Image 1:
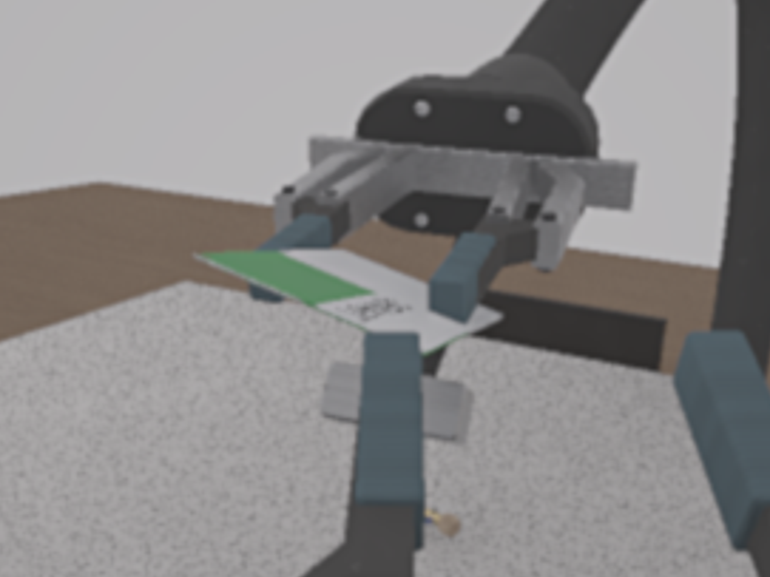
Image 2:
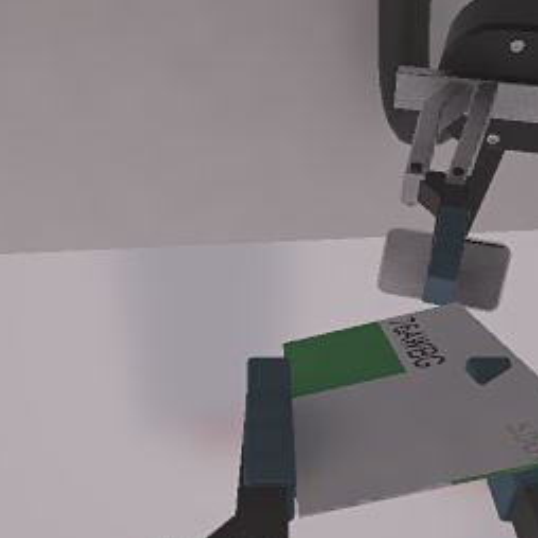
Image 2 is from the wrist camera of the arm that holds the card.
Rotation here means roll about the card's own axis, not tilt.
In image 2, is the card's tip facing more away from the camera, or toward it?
away
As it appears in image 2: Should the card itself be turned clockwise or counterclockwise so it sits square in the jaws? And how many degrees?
clockwise, 14°
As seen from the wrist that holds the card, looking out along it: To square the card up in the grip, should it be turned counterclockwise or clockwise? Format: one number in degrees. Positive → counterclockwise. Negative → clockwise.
-14
